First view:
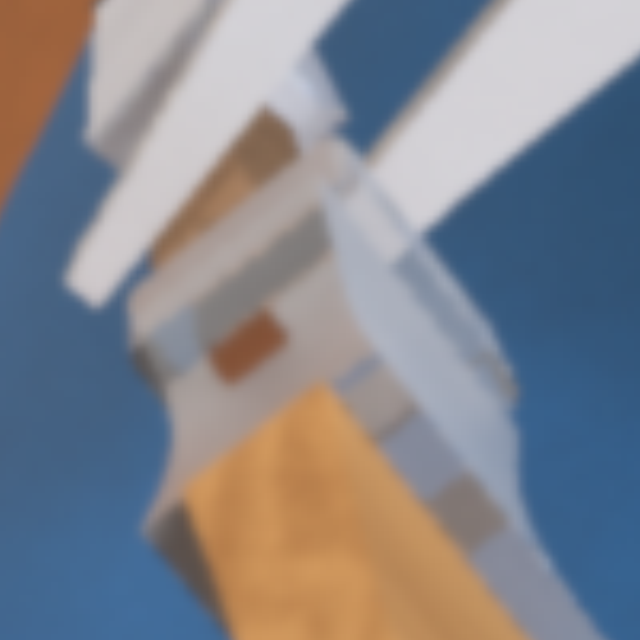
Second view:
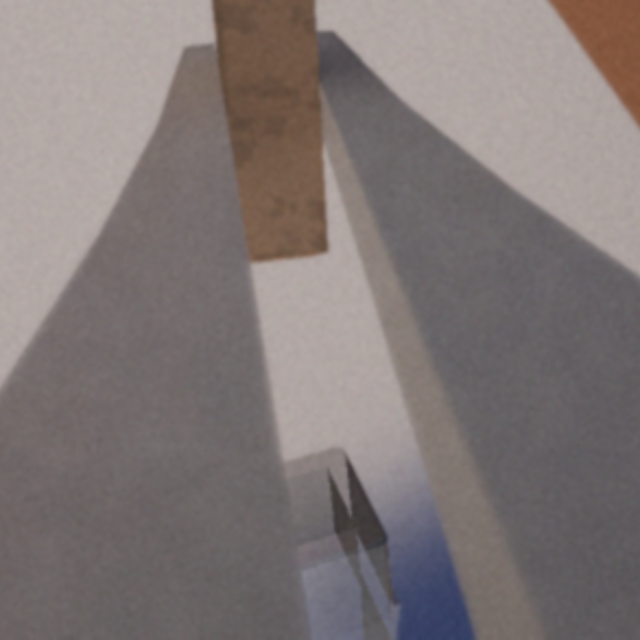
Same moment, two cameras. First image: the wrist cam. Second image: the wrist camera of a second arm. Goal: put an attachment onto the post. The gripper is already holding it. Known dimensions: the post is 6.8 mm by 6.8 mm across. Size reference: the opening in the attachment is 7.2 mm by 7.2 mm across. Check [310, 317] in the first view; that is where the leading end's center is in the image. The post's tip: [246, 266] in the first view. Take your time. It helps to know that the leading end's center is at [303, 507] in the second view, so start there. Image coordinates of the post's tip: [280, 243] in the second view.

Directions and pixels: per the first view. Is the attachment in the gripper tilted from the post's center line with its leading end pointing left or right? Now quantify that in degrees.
0 degrees

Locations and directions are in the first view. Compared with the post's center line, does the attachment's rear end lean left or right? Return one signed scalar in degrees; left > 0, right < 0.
0

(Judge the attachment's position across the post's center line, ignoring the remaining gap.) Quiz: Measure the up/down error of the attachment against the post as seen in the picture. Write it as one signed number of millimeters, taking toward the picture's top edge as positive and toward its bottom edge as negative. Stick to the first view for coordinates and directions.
+2.2 mm

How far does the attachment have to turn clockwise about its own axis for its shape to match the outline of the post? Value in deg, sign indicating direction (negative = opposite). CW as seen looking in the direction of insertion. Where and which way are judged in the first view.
-12

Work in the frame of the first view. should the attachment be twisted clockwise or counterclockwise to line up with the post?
counterclockwise

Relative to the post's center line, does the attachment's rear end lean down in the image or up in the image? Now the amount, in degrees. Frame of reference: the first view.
Down, 3 degrees

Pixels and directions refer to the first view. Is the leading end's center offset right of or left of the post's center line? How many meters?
Right, 0.0018 m

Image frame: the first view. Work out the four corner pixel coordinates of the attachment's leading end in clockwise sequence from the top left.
[120, 297], [336, 126], [498, 338], [285, 501]

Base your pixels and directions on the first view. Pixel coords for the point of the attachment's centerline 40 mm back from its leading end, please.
[382, 590]

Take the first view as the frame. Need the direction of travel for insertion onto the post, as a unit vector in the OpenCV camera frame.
[0.03, -0.33, 0.94]

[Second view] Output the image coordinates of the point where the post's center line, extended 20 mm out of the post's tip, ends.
[294, 426]

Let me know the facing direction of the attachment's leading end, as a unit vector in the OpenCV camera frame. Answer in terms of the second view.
[-0.15, -0.84, -0.53]

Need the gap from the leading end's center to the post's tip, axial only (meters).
0.0271 m

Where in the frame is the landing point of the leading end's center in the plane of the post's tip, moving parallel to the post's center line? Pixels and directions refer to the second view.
[284, 265]

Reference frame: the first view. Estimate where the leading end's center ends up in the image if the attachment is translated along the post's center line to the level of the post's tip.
[282, 223]

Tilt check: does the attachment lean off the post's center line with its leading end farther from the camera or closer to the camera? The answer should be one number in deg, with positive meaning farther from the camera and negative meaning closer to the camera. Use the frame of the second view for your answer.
-2

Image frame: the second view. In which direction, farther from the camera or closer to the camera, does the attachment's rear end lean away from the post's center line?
Farther
